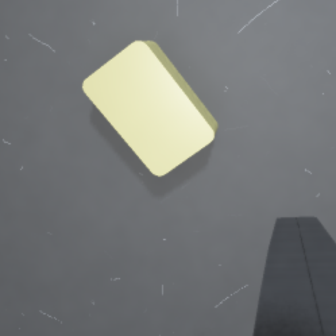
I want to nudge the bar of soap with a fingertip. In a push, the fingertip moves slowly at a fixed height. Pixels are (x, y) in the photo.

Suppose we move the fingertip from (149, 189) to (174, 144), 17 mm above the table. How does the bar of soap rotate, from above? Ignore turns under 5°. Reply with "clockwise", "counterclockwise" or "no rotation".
counterclockwise
